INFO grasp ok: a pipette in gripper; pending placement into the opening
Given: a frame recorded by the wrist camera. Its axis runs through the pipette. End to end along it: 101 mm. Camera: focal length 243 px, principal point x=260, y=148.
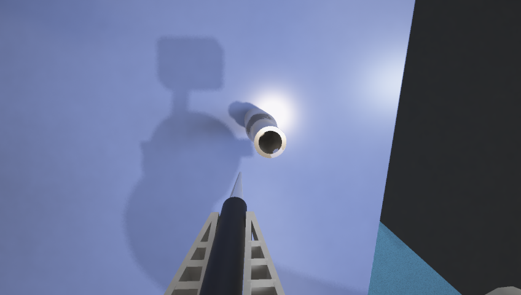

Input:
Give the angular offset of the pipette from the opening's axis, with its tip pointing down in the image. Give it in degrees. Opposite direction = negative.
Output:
-2
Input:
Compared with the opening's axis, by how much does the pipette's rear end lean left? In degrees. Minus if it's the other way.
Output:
3
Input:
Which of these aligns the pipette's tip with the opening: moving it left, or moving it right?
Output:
right
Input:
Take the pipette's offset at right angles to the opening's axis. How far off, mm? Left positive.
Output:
17 mm
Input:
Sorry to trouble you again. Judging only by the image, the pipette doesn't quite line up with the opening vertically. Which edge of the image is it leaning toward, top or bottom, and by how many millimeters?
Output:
Bottom, 16 mm
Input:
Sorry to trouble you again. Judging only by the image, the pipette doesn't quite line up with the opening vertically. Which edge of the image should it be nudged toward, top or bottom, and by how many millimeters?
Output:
Top, 16 mm
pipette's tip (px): x=240, y=172
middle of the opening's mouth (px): x=270, y=142
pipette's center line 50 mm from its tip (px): x=232, y=221
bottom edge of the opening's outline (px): x=270, y=153
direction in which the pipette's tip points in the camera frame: [-0.03, -0.25, 0.97]
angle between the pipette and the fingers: 25°
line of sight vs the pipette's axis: 20°
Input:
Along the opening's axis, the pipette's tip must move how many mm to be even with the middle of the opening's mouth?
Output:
Hard to tell when looking along the axis: roughly 2 to 17 mm. A side view would help.
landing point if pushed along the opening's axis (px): x=240, y=170
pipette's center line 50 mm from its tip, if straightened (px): x=239, y=216
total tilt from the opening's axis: 4°
